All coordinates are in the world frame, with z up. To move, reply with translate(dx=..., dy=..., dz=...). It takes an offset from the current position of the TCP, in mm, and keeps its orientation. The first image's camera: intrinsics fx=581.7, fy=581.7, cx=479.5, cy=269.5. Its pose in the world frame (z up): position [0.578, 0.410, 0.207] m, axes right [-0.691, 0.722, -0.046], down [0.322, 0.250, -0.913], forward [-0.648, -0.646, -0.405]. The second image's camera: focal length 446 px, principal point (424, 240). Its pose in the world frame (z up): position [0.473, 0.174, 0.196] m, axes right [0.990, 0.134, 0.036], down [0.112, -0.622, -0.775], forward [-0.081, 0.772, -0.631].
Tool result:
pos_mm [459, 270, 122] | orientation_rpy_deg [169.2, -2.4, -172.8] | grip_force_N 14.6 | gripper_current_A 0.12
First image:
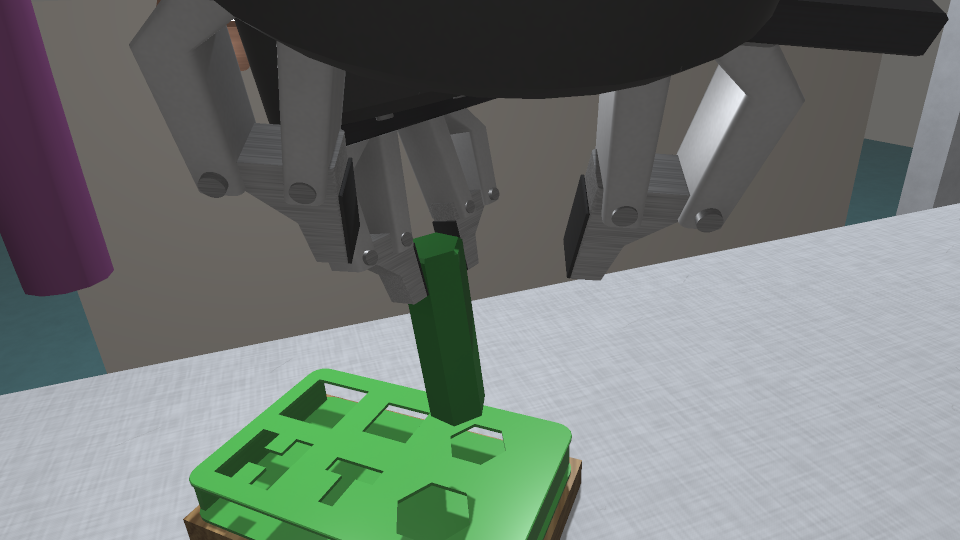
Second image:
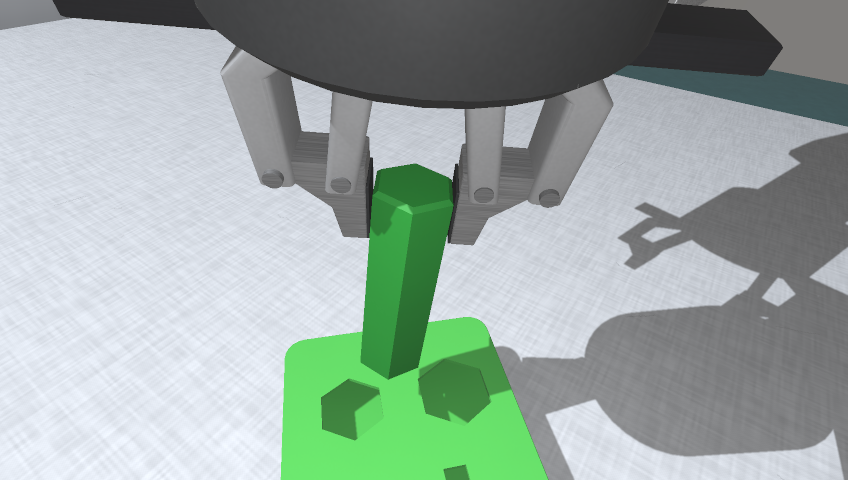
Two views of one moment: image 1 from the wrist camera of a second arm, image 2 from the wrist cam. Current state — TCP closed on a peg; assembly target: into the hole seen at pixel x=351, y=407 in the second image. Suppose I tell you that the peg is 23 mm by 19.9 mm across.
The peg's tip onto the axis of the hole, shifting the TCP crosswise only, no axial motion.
translate(dx=-14, dy=-6, dz=0)
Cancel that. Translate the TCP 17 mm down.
translate(dx=0, dy=0, dz=-17)
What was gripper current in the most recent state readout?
0.12 A
